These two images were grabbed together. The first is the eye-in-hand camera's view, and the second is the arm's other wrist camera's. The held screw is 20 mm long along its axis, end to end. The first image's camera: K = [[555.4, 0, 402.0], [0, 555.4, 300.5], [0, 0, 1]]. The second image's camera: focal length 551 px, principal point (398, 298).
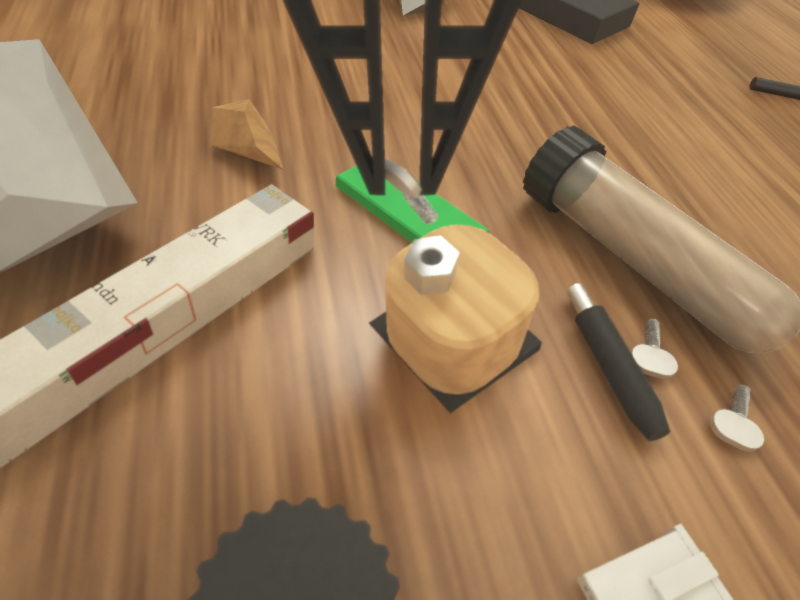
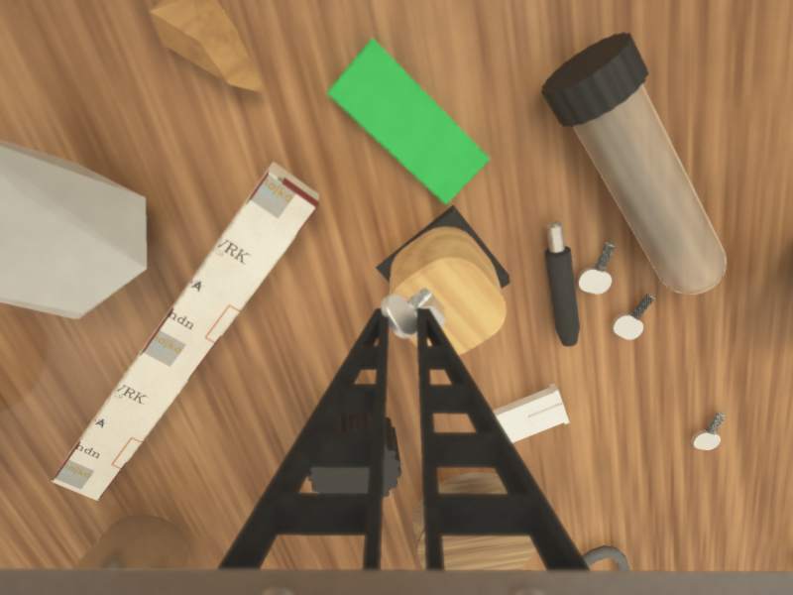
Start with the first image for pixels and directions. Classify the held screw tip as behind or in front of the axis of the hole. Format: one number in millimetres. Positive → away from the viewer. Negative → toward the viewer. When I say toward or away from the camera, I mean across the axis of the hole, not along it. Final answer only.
11
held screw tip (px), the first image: (431, 218)
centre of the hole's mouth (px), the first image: (431, 255)
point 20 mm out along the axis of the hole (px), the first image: (435, 194)
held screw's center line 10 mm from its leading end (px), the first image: (410, 192)
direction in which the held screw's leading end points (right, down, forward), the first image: [0.52, 0.51, 0.69]
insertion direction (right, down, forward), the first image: [0.00, 0.57, 0.82]
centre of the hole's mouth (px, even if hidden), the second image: (424, 322)
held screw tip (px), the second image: (426, 293)
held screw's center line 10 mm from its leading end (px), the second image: (409, 308)
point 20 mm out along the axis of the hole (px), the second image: (427, 362)
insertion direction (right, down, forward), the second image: [0.00, -0.51, 0.86]
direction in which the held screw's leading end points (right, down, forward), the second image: [0.52, -0.41, 0.75]
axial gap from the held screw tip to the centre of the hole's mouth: 1 mm
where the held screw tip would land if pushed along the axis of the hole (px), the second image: (426, 291)
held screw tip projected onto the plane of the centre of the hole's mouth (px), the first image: (430, 221)
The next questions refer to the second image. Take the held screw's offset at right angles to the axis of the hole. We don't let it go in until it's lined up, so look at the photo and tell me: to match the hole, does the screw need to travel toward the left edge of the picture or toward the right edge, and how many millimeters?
Toward the left edge, 1 mm
